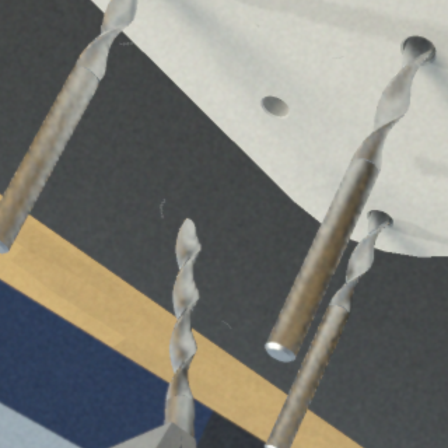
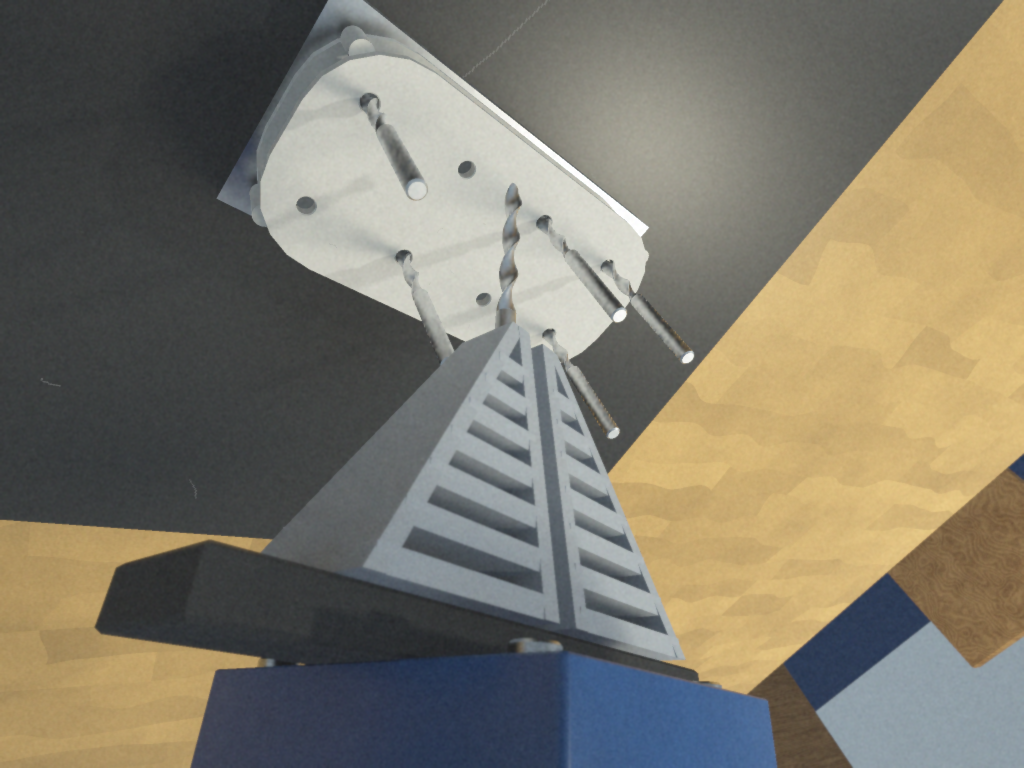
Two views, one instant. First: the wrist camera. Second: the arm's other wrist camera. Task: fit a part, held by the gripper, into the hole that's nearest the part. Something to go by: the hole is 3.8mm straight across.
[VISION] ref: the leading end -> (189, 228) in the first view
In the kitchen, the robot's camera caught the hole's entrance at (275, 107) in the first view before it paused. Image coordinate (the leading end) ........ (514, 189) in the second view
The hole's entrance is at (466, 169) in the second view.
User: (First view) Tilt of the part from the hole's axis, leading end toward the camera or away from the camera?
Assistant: away
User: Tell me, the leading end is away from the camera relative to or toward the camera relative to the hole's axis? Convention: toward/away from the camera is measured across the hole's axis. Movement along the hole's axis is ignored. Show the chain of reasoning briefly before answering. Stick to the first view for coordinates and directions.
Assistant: The first view: leading end at (189, 228), hole at (275, 107)
The second view: leading end at (514, 189), hole at (466, 169)
Let g be the gap along the axis, d the offset away from the first view's camera, and s the offset to the right in the first view
s ≈ -3.2 mm
In the first view it looks 18.2 mm out along the axis: 0.82 g + 0.57 d + 0.01 s = 18.2
In the second view it looks 8.2 mm out along the axis: 0.46 g - 0.64 d - 0.62 s = 8.2
Solving: g = 19.3 mm, d = 4.2 mm
Answer: away
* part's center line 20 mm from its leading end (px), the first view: (183, 341)
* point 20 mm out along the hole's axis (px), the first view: (214, 230)
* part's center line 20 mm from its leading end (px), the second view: (509, 270)
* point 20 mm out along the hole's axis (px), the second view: (495, 210)
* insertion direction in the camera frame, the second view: [-0.33, -0.62, 0.71]
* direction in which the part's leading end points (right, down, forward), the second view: [0.05, -0.86, 0.51]
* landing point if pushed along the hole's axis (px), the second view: (484, 151)
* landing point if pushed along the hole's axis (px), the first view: (246, 113)
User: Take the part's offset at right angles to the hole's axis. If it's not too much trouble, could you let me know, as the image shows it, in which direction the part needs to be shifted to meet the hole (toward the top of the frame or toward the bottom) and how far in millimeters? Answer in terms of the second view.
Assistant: Toward the bottom of the frame, 3.4 mm
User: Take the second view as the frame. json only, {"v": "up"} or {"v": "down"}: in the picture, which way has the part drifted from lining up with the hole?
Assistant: {"v": "up"}
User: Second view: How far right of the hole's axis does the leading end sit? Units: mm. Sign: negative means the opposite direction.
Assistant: +4.0
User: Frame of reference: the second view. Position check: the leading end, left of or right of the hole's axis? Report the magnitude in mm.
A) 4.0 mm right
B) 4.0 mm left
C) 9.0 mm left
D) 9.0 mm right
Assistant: A
